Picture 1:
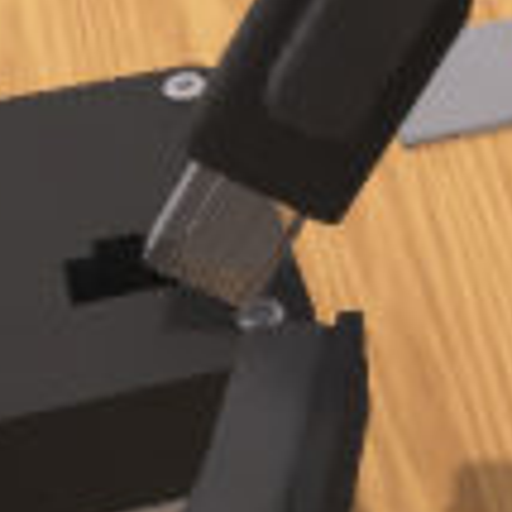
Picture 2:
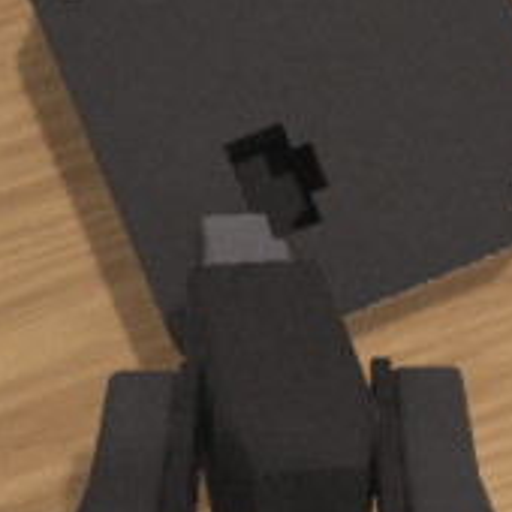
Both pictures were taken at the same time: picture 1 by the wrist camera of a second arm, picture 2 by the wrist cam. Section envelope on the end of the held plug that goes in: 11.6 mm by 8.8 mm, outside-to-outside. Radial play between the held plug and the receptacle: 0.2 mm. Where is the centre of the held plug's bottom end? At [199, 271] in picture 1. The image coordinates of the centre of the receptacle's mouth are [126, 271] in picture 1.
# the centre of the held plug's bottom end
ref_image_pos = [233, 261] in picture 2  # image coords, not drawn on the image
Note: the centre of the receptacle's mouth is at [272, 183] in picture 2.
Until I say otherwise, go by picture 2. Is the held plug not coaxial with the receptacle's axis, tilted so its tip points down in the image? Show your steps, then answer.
Tip at [233, 261]
30 mm back along its center line: [277, 414]
If it were straight, that would be at [217, 255]
The difference has a component of 160.3 px down in the image
At about 10.93 px/mm, that's 160.3 / 10.93 = 14.7 mm
Its back end leans asin(14.7 / 30) = 29° that way, so its tip points up in the image
Answer: No

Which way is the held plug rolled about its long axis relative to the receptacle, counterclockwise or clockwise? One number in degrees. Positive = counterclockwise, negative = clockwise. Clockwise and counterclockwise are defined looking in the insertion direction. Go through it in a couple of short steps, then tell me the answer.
Across its tip, its midline runs from [193, 263] to [273, 259]
Matched to the receptacle, that would run from [196, 276] to [270, 246]
So it's rolled about 22° clockwise
Answer: -22

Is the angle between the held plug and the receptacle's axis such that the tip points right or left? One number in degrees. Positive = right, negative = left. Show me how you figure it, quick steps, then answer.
Tip at [233, 261]
30 mm back along its center line: [277, 414]
If it were straight, that would be at [217, 255]
The difference has a component of 58.8 px right
At about 10.93 px/mm, that's 58.8 / 10.93 = 5.4 mm
Its back end leans asin(5.4 / 30) = 10° that way, so its tip points left
Answer: -10

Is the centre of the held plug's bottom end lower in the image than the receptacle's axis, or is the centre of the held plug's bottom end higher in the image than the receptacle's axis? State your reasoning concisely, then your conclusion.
Tip at [233, 261], receptacle at [272, 183]
Gap along the axis ≈ 4.3 mm
Pushed straight in, it lands at [235, 262]
Its miss has a component of 78.9 px down in the image
Scale that way ≈ 8.96 px/mm
Offset = 78.9 / 8.96 = 8.8 mm
Answer: Lower
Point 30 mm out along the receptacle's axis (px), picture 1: [87, 35]
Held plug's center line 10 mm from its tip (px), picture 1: [244, 198]
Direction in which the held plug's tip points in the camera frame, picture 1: [-0.53, 0.75, 0.40]
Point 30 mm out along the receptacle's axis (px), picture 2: [264, 161]
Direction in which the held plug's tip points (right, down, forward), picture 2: [-0.20, -0.46, 0.86]
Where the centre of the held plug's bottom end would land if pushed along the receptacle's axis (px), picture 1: [204, 303]

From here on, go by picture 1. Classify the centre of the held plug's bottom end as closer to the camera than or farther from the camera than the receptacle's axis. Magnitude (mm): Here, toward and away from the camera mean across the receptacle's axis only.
6.7 mm closer

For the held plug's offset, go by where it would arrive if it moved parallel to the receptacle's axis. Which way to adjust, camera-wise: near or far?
Far.
